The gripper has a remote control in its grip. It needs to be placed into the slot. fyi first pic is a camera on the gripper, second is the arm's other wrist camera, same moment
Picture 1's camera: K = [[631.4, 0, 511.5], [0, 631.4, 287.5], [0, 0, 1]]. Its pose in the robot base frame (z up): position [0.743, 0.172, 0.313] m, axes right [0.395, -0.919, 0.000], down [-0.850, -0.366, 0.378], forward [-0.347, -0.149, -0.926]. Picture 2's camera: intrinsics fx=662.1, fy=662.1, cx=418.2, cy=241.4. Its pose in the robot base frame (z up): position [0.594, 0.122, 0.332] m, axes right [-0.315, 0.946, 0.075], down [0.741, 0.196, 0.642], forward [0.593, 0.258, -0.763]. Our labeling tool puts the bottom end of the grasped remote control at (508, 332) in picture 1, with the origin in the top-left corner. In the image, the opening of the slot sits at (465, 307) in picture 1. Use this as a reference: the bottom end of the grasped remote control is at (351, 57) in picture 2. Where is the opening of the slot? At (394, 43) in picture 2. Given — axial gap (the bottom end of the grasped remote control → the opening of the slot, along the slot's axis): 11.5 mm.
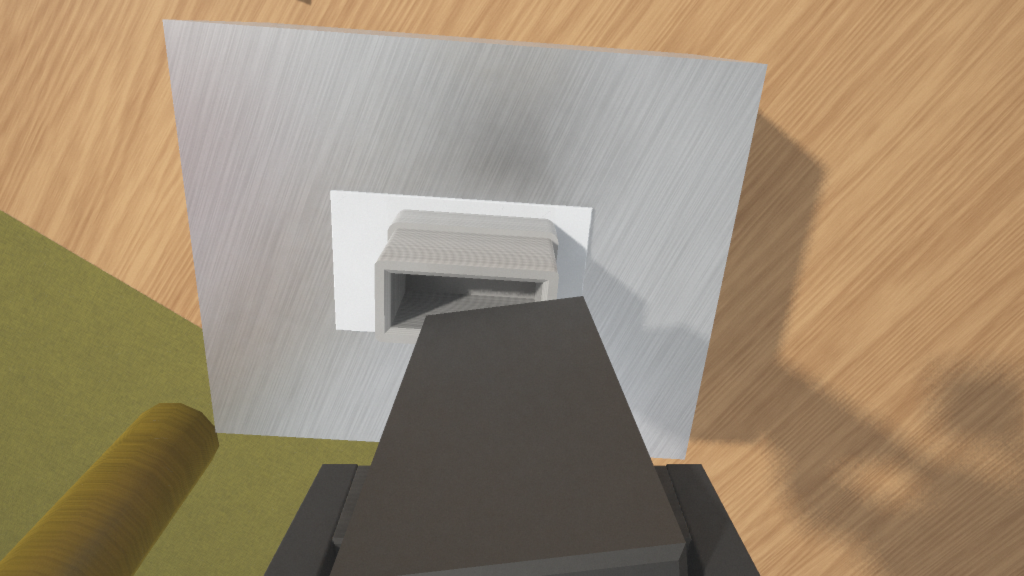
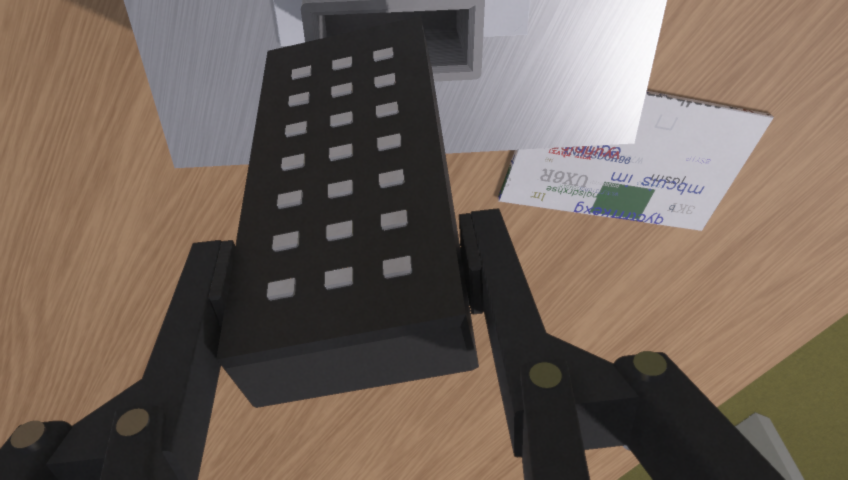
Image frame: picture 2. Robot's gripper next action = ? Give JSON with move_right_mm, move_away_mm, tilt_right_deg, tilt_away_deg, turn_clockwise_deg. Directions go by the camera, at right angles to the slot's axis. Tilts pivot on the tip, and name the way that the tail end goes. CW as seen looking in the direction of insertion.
{"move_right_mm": 12.8, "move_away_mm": 1.4, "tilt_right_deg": 0, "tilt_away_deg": -6, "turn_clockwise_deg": 11}
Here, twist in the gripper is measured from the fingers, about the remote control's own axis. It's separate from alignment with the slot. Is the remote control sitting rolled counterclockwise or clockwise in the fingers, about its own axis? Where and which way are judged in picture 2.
counterclockwise
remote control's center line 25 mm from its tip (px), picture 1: (508, 368)
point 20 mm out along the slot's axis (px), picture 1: (460, 338)
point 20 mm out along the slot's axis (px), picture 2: (398, 73)
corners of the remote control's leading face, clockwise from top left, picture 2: (273, 51), (416, 18), (426, 62), (290, 92)
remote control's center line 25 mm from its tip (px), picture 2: (351, 108)
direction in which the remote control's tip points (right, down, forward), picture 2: [-0.07, -0.72, 0.69]
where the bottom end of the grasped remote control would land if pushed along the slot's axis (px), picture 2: (351, 40)
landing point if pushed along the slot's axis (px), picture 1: (508, 314)
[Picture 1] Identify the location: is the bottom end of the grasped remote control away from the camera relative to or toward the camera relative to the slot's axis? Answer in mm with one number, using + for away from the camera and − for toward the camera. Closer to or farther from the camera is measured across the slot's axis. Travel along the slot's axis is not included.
1.1
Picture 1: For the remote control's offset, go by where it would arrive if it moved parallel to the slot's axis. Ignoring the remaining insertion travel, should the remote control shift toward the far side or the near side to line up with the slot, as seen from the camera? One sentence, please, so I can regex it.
It should shift toward the near side.
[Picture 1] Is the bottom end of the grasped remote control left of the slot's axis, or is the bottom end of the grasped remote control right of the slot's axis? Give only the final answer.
right
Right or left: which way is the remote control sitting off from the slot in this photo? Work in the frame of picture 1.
right
